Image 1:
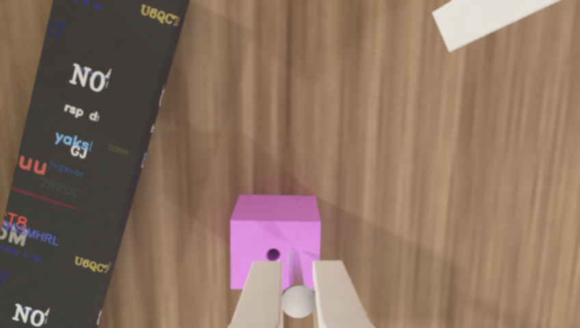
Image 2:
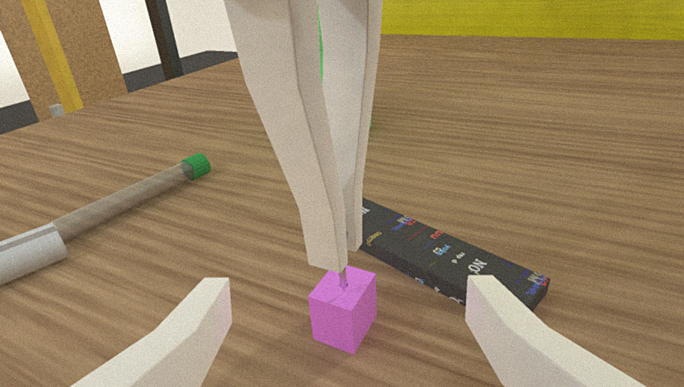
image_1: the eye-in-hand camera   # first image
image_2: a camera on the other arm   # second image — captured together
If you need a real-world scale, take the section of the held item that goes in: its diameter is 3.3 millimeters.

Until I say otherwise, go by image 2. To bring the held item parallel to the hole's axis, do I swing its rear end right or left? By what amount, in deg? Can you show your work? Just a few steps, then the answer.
Tip at (343, 291)
10 mm back along its center line: (342, 272)
If it were straight, that would be at (342, 272)
The difference has a component of 0.5 px left
At about 2.52 px/mm, that's 0.5 / 2.52 = 0.2 mm
Its rear end leans asin(0.2 / 10) = 1° that way, so its tip points right
Answer: 1° right
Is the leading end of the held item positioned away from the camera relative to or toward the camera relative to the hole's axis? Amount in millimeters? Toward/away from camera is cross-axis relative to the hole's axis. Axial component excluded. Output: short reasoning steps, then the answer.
Image 2: tip at (343, 291), hole at (343, 284)
Image 1: tip at (292, 247), hole at (273, 255)
Let g be the gap along the axis, d the offset away from image 2's camera, and s the offset to the right in image 2
s ≈ -0.1 mm
In image 2 it looks -2.9 mm out along the axis: 0.75 g + 0.67 d = -2.9
In image 1 it looks 4.9 mm across the axis (right is positive): -0.84 d - 0.54 s = 4.9
Solving: g = 1.3 mm, d = -5.8 mm
Answer: 5.8 mm toward
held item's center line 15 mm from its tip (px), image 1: (295, 272)
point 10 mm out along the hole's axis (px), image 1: (272, 271)
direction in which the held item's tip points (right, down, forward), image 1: [-0.04, -0.22, 0.98]
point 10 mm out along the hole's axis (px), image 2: (342, 265)
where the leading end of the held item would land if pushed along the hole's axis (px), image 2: (344, 293)
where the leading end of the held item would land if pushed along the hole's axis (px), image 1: (292, 246)
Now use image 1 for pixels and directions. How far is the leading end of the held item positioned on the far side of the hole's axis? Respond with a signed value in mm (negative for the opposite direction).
-2.9
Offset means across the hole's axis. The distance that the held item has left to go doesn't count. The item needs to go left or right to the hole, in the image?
Left
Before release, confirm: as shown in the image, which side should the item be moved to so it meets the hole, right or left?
Left
